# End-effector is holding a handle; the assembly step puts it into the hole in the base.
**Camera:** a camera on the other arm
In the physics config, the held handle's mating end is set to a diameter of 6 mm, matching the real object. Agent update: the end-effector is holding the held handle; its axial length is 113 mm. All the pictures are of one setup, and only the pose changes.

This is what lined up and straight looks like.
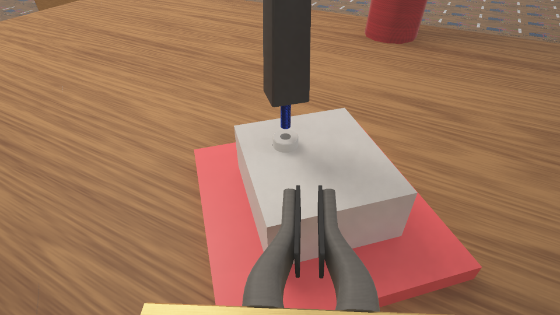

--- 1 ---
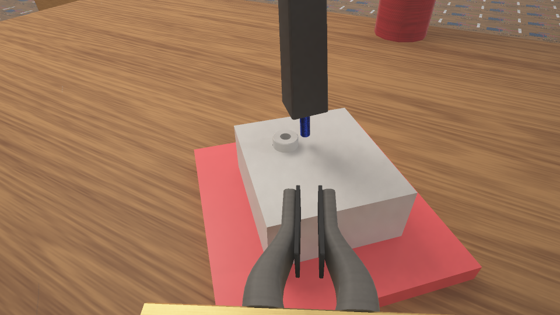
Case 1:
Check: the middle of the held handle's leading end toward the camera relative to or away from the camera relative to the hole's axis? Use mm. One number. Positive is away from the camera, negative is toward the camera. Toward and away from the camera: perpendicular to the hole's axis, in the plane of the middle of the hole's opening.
2
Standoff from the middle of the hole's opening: 0 mm

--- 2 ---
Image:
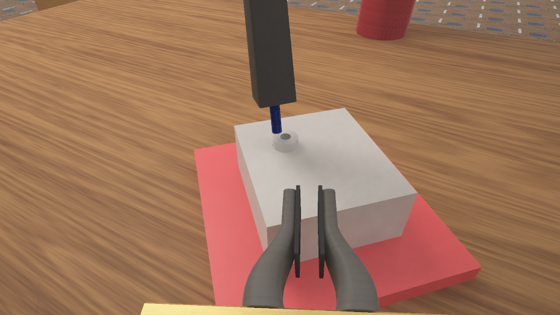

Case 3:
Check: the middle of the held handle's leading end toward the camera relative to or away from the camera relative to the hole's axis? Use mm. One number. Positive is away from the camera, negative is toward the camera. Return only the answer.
-1
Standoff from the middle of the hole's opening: 4 mm

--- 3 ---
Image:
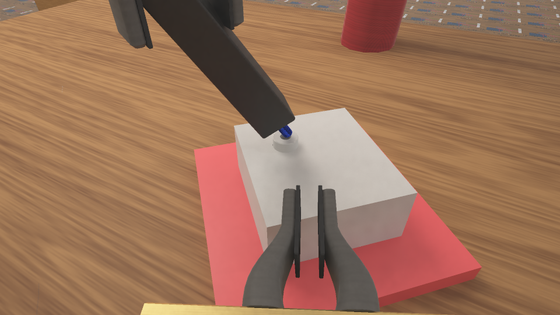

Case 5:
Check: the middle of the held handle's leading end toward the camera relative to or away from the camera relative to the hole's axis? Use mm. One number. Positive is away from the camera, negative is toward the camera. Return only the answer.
0
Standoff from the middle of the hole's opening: 2 mm

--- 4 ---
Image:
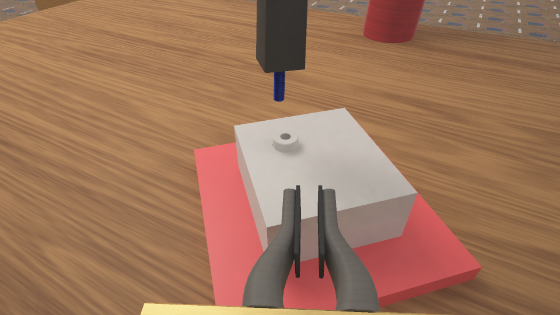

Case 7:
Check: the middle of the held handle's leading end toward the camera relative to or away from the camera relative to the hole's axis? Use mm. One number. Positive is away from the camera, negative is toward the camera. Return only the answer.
-1
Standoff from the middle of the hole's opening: 25 mm

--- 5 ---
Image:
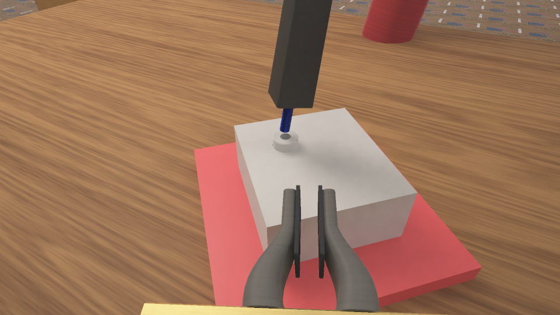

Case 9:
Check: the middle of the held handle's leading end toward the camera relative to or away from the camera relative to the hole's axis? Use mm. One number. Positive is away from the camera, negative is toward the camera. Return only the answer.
1
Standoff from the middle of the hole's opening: 4 mm

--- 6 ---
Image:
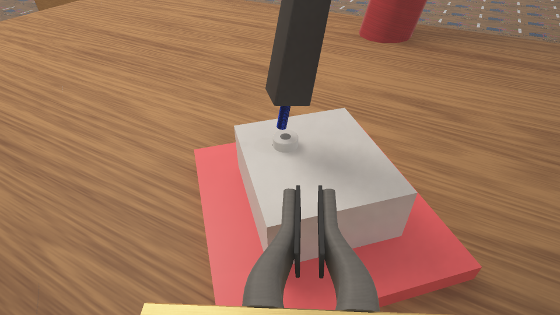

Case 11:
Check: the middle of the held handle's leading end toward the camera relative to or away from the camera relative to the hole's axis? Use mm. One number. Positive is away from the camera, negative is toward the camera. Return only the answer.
2
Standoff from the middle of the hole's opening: 5 mm

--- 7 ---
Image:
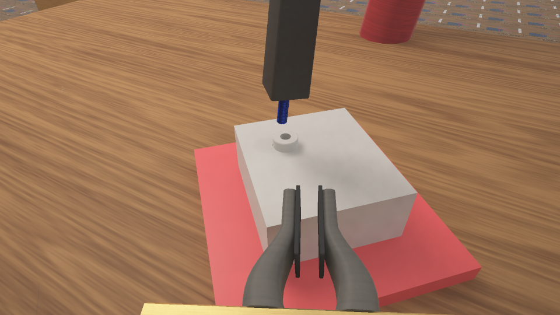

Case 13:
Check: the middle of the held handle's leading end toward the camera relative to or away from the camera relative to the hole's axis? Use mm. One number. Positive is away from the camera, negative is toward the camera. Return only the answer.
-2
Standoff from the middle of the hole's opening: 12 mm
